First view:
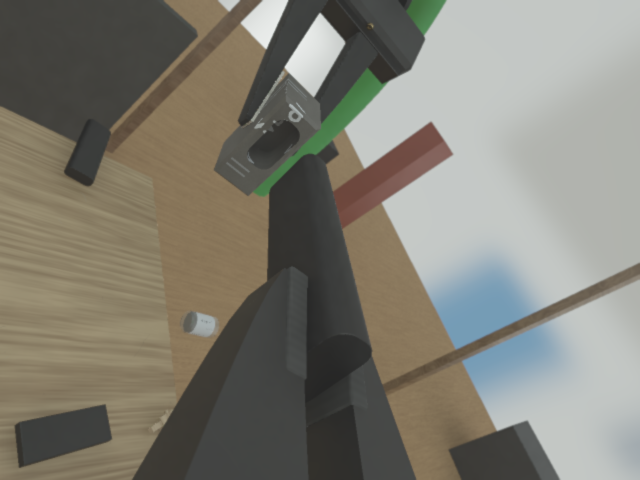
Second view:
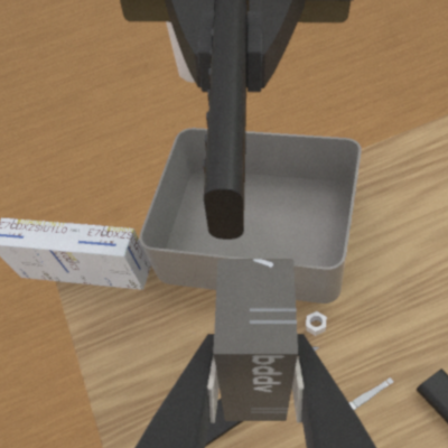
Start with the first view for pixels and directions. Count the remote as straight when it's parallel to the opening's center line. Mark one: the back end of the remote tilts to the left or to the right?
right
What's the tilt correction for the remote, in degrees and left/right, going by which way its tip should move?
4° right
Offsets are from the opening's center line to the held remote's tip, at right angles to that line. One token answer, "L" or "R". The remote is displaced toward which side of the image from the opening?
R
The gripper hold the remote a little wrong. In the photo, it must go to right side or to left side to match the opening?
Left side
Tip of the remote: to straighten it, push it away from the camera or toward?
Toward
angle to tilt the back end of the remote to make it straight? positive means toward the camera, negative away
-5°
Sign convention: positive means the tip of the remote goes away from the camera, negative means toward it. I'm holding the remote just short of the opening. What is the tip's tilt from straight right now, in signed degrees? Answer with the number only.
5
